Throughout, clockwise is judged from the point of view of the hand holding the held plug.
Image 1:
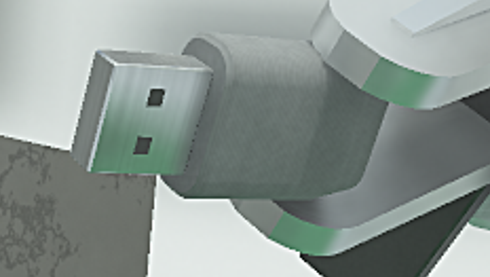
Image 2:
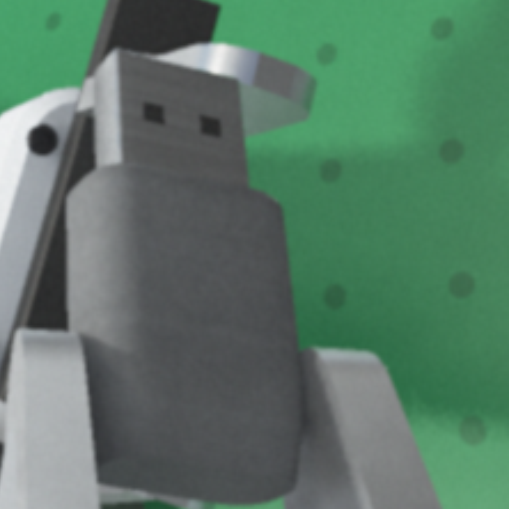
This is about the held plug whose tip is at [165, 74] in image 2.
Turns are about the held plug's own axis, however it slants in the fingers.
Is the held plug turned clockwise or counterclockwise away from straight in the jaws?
Clockwise
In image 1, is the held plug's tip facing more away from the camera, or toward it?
Toward
